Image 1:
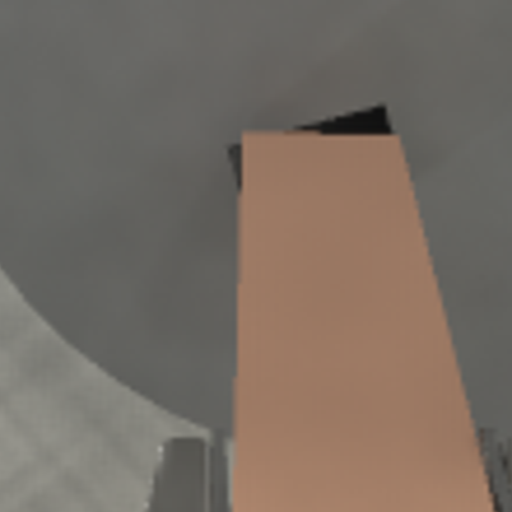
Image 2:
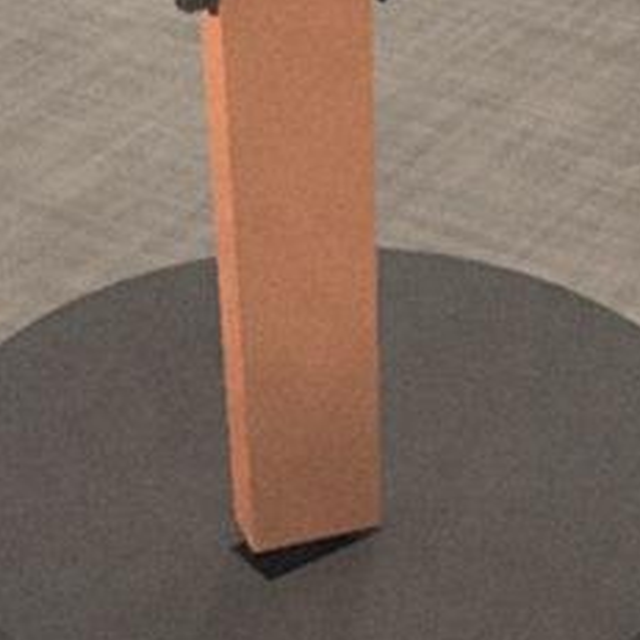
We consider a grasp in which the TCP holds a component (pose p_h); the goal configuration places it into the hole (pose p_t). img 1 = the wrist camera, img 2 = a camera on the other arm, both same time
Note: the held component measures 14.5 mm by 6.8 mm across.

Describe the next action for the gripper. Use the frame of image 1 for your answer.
Roll the component 17° anticlockwise, as seen from its back end. Then push it straight in.
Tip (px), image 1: (319,168)
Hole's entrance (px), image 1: (316,163)
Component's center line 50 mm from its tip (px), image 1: (343,397)
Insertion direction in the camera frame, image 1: [0.04, -0.31, 0.95]
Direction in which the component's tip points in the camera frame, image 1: [0.04, -0.31, 0.95]
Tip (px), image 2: (307,520)
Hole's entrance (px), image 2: (307,539)
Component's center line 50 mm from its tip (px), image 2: (290,110)
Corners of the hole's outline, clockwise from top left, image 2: (229,547), (342,497), (383,530), (269,582)
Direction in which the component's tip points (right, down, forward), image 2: [-0.07, 0.77, 0.63]
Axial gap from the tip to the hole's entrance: 2 mm
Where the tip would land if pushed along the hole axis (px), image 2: (308,537)
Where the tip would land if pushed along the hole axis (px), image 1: (318,160)
